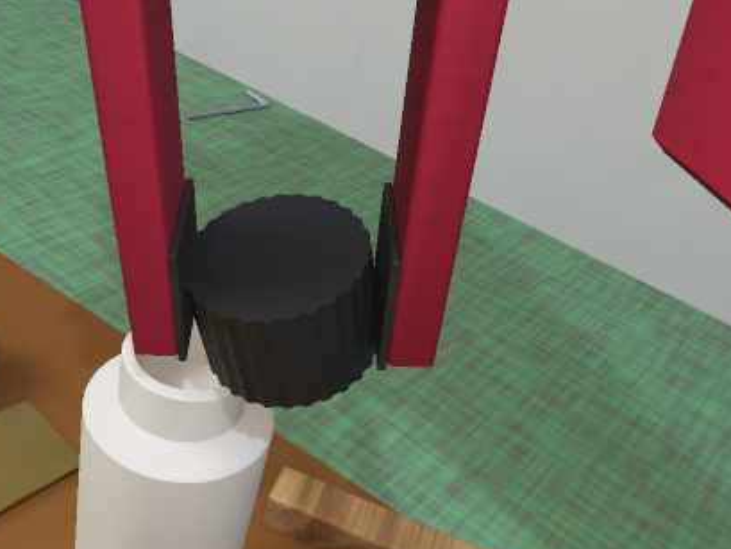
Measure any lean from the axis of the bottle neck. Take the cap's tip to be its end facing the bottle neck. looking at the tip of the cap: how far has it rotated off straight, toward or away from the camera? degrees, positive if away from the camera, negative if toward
+10.1°
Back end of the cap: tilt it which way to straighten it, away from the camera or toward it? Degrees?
Away from the camera, 10.1°
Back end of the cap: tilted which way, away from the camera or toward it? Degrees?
Toward the camera, 10.1°
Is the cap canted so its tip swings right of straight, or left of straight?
Right
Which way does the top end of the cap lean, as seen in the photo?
Left
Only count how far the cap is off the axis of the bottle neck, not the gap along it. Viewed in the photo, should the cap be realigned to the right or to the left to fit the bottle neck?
Left
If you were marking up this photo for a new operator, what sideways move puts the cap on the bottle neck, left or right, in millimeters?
Left, 19.9 mm
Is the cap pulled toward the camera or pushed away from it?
pulled
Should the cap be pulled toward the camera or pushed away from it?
pushed
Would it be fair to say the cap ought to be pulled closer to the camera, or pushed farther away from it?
pushed
